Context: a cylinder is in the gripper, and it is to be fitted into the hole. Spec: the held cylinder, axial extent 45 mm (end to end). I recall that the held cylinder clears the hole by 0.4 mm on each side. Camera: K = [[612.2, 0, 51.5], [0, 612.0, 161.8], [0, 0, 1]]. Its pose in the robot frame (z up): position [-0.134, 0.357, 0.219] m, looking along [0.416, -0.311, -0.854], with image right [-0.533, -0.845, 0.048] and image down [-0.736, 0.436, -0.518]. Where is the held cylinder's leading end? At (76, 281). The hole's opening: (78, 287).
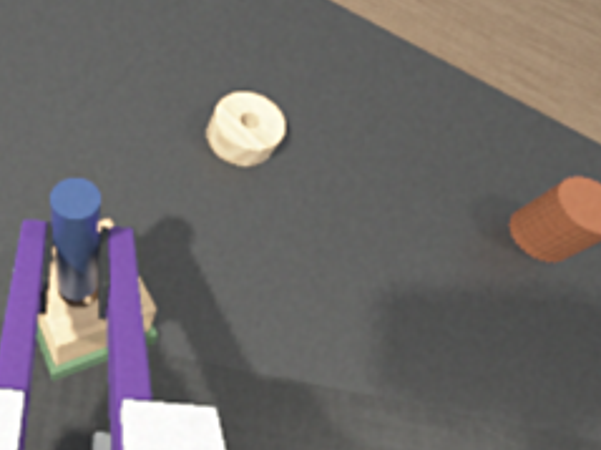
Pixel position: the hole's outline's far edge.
(80, 268)

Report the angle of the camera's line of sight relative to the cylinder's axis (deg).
28°

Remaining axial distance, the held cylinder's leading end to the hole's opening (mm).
3 mm

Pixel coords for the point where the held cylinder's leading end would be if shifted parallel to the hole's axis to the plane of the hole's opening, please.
(76, 285)

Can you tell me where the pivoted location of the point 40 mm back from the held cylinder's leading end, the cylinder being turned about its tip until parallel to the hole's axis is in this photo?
(83, 214)

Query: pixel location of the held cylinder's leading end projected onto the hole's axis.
(79, 283)

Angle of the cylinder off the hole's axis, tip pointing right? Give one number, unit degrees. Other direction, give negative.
+3

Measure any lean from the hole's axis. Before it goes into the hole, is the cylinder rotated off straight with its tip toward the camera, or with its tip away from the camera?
It's rotated with its tip toward the camera.

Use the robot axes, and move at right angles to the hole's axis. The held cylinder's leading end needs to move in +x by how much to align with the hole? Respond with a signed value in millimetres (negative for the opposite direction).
-1

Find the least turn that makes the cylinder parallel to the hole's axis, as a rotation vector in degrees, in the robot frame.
[1, -3, 0]

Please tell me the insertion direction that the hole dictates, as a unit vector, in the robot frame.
[-0.10, 0.02, -0.99]

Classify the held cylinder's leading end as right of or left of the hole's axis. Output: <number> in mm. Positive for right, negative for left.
-1

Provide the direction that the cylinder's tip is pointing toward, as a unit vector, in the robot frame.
[-0.16, 0.00, -0.99]
